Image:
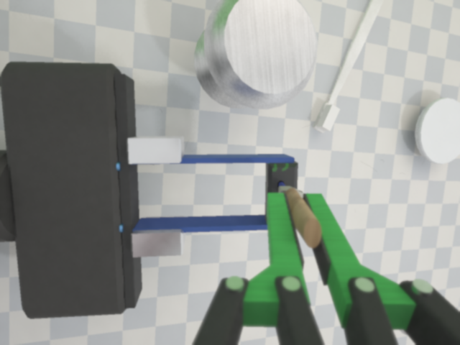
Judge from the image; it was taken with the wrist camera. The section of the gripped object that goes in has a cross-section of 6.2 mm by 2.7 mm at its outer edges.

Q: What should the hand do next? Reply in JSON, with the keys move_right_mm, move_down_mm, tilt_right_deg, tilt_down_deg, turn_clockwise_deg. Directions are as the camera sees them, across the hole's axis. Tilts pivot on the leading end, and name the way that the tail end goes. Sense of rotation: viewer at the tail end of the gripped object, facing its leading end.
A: {"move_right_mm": 0.0, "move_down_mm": 0.0, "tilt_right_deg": 0, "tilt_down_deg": 0, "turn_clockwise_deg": 0}

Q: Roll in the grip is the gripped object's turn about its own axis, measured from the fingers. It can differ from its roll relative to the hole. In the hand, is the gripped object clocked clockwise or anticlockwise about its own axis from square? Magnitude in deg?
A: 0 degrees
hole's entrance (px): [280, 187]
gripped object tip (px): [281, 187]
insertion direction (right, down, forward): [0.03, -0.13, 0.99]

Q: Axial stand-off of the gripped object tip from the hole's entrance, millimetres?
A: Unclear when looking along the axis: about 0 to 15 mm. A side view would help.
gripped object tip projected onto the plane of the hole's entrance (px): [280, 187]
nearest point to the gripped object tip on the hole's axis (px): [281, 187]
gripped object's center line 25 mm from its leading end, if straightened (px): [288, 198]
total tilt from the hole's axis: 0 degrees
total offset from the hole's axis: 0 mm
